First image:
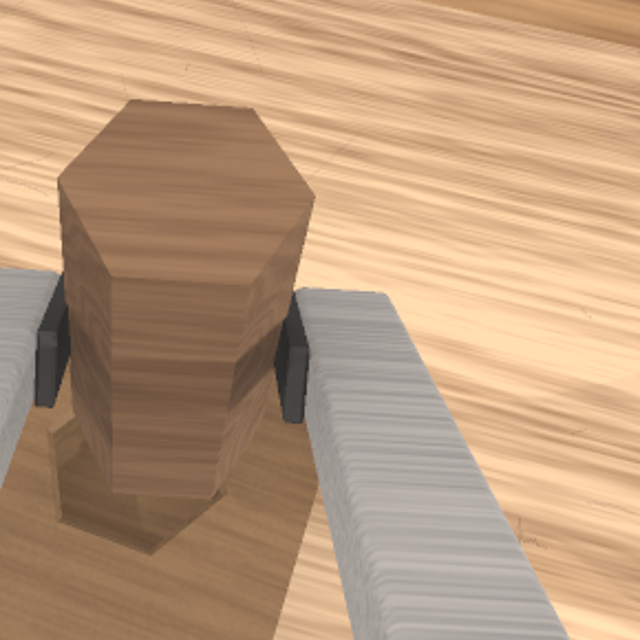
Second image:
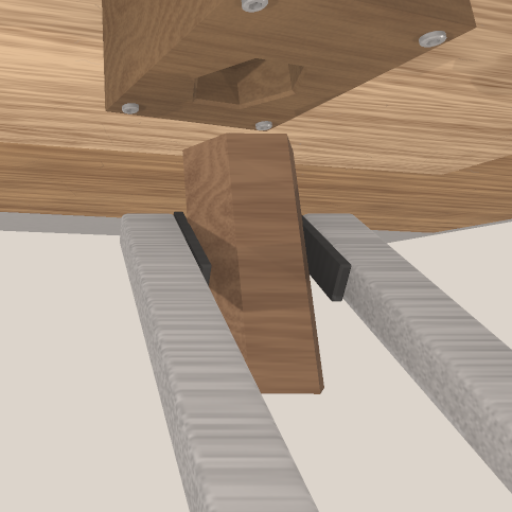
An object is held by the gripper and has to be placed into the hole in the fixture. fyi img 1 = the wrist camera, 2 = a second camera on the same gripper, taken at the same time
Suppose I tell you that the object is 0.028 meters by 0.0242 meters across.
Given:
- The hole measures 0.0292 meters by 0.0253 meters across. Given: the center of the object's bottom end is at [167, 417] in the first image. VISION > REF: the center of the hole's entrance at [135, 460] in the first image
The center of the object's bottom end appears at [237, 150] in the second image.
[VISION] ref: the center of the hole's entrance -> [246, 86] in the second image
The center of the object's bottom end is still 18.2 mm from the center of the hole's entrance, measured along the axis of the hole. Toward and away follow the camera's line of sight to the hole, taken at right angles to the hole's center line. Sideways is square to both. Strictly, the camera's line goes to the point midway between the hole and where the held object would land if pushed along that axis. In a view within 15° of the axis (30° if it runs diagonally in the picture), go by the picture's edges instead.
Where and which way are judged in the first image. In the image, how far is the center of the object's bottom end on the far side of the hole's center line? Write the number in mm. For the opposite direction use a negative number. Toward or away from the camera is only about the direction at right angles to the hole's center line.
-1
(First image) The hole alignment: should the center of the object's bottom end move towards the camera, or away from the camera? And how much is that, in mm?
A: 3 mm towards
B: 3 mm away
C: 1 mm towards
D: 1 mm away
D
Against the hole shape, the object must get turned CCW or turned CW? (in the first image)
CW
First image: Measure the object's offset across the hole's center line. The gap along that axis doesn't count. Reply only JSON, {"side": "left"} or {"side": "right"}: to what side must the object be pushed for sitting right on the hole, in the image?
{"side": "left"}
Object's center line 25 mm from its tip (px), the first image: [174, 331]
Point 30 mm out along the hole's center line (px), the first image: [137, 369]
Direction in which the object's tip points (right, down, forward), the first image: [-0.06, 0.62, 0.78]
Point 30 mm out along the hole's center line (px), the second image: [259, 196]
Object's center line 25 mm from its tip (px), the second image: [247, 249]
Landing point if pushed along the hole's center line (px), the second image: [230, 84]
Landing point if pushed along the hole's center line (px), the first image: [163, 468]
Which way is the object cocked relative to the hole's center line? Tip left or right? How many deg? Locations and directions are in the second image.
0°
